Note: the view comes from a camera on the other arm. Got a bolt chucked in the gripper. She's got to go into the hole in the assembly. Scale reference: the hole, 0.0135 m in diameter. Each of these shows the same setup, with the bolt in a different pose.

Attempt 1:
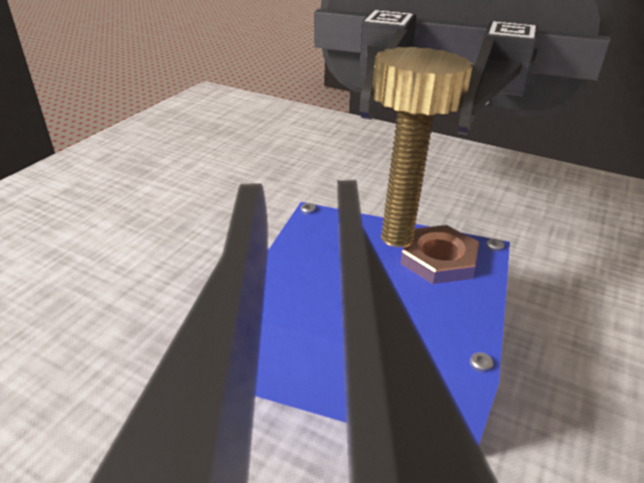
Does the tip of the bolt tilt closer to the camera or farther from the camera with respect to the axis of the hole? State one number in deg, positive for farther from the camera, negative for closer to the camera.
-3
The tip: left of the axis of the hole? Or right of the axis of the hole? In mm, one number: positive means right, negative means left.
-16.2
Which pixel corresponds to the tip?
[396, 239]
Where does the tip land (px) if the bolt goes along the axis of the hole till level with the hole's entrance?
[396, 243]
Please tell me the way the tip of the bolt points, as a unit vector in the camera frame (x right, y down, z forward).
[-0.05, 0.83, 0.56]
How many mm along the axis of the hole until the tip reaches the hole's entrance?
2.1 mm

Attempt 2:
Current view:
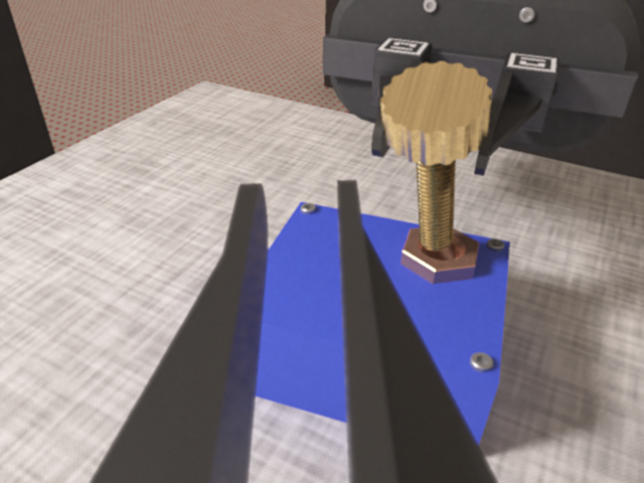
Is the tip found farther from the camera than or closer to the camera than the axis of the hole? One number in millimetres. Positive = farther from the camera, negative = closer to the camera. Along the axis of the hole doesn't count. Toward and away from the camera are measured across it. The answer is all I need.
-1.6
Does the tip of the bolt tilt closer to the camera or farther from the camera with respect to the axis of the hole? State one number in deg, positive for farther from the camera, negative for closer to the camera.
+19
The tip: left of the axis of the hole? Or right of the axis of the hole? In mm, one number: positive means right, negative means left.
-2.3
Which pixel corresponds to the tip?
[436, 238]
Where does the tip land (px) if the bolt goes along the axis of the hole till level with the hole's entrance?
[434, 247]
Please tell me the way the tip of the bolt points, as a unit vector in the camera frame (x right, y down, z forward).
[0.17, 0.58, 0.79]
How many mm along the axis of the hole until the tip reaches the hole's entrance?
4.2 mm

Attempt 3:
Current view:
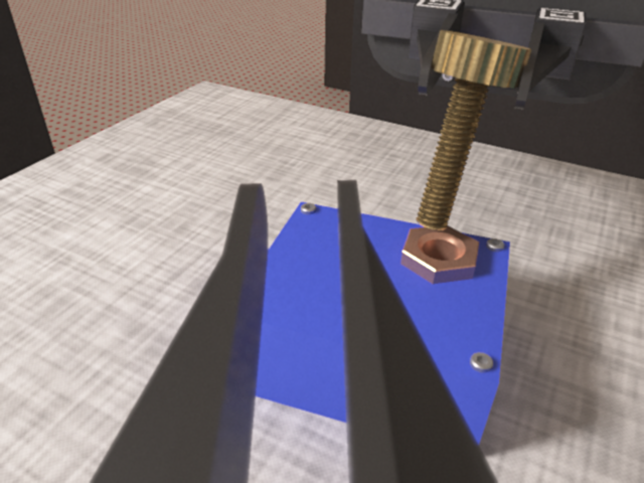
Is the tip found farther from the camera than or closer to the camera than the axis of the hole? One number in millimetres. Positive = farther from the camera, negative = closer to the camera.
+3.7
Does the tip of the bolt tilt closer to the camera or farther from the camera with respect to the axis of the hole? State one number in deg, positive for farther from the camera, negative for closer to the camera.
-13
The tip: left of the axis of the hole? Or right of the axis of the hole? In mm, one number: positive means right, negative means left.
-5.0
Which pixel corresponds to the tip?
[431, 223]
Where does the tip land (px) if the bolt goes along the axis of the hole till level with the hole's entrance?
[428, 237]
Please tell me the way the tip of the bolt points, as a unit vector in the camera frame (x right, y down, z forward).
[-0.18, 0.89, 0.43]
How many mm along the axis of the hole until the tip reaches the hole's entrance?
6.5 mm

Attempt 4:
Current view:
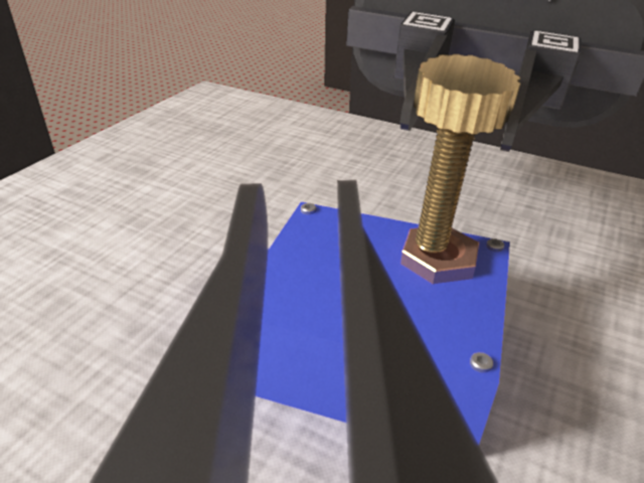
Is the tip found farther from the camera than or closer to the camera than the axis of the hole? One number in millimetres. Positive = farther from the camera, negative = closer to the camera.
+0.3
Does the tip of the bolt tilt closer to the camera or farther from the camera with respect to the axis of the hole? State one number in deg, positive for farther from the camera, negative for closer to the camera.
+3
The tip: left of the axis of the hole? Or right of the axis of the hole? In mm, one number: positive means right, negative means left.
-3.7
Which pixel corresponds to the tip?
[431, 242]
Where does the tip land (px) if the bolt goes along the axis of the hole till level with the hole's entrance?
[431, 243]
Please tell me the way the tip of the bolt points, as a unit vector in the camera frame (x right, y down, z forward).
[-0.04, 0.76, 0.64]
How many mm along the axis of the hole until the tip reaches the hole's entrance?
0.5 mm

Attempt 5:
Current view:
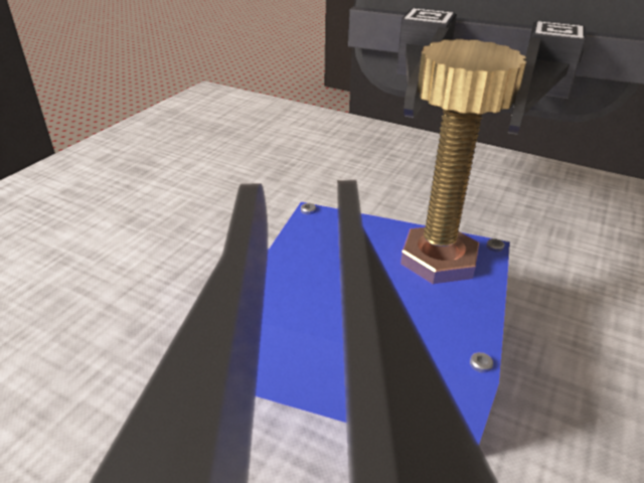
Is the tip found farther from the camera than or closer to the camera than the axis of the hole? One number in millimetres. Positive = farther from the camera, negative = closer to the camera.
-3.0
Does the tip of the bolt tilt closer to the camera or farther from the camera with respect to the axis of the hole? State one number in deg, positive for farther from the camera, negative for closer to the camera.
0
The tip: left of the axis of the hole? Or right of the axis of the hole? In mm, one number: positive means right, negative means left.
-1.0
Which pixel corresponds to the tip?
[440, 237]
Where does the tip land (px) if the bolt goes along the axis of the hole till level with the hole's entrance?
[437, 250]
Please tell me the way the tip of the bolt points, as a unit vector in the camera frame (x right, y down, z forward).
[-0.01, 0.80, 0.60]
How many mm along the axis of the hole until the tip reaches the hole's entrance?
5.9 mm

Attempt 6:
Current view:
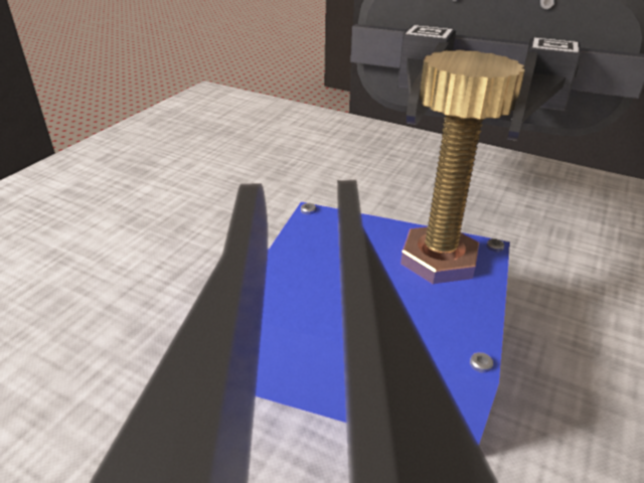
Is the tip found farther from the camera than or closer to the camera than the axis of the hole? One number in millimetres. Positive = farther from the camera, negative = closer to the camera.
-2.1
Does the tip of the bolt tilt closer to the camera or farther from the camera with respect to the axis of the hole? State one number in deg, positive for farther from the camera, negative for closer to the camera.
-3
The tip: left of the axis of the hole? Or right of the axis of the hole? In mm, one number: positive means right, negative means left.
-0.1
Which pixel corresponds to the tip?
[441, 244]
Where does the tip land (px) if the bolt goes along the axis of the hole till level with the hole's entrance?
[440, 249]
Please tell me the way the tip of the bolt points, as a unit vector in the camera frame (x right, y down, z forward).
[-0.02, 0.83, 0.55]
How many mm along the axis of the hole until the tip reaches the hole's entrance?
2.2 mm

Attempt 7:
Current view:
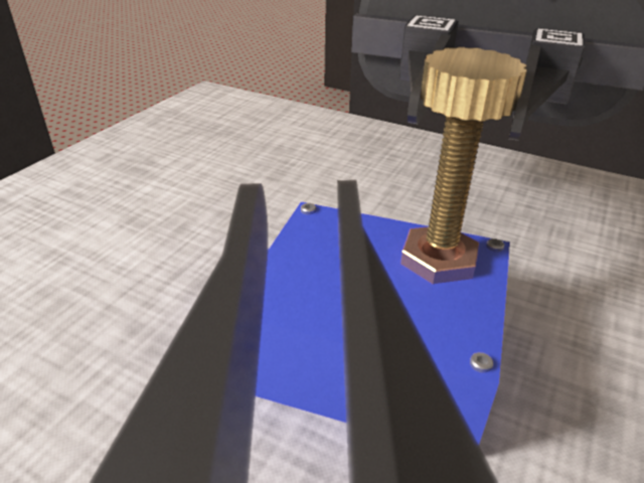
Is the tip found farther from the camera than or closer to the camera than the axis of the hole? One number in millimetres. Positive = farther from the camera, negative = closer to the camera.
0.0
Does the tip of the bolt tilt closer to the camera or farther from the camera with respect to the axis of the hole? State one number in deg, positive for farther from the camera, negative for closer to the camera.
0
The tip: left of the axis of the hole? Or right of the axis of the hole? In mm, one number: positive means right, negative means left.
0.0
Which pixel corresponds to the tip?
[442, 240]
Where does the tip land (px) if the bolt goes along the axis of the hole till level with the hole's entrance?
[441, 245]
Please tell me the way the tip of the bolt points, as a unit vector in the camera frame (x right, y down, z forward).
[-0.01, 0.80, 0.60]
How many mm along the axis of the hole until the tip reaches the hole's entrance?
2.6 mm

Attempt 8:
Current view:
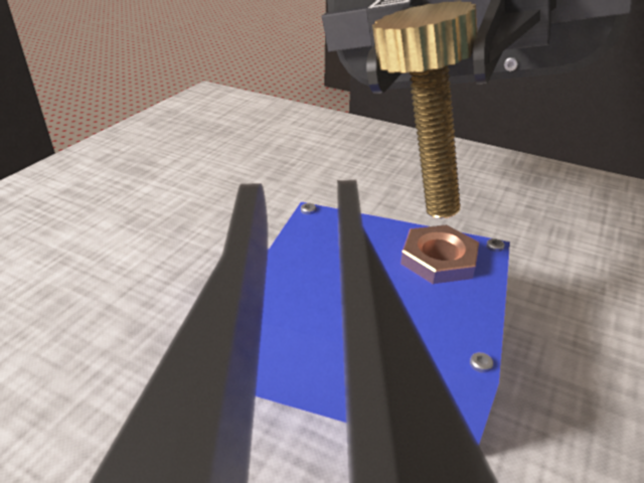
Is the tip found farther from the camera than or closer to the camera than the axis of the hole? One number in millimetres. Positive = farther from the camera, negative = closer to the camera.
-2.2
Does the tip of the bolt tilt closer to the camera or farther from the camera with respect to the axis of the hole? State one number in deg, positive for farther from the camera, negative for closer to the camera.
-1
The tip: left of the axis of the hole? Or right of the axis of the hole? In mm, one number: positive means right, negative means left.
-1.5
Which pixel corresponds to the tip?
[443, 210]
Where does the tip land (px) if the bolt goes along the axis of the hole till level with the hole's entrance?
[436, 248]
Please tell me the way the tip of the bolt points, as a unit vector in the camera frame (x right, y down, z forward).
[0.21, 0.83, 0.52]
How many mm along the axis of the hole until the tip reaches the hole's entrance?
16.6 mm
